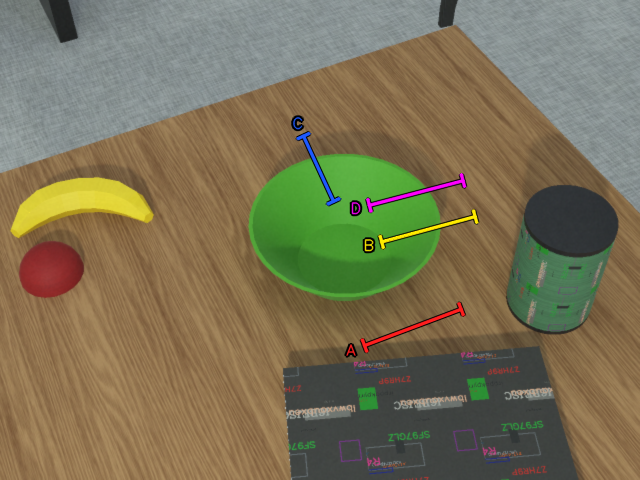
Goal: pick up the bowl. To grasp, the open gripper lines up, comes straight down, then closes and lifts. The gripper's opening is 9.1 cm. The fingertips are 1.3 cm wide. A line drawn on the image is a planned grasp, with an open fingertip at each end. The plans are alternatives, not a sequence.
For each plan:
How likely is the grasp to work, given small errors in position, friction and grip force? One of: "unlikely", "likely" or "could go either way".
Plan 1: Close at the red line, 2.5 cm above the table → unlikely
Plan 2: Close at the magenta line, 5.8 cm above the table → unlikely
